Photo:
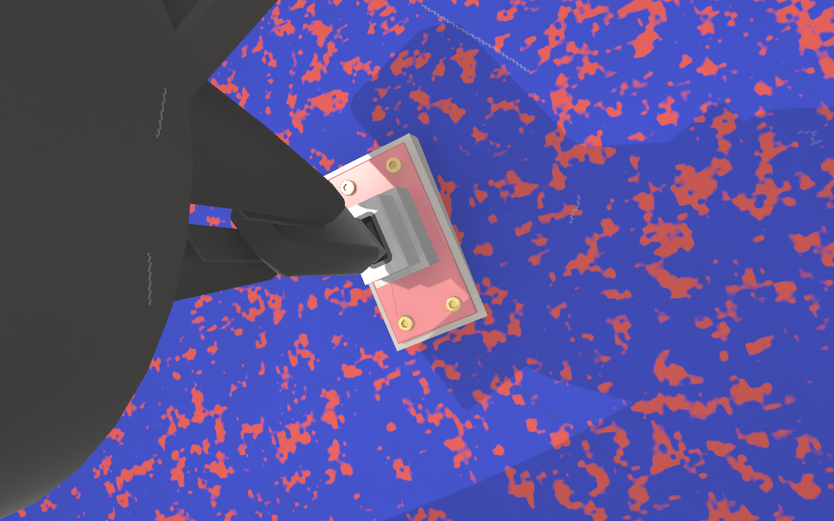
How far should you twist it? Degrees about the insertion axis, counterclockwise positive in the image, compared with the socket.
-18
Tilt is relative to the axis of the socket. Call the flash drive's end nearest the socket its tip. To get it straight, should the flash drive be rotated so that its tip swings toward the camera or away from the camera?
Away from the camera
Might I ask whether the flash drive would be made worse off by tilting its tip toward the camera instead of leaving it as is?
Yes
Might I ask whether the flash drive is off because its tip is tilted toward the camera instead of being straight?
Yes
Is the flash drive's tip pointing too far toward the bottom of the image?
Yes
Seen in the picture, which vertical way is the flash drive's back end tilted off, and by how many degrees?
Up, 6°
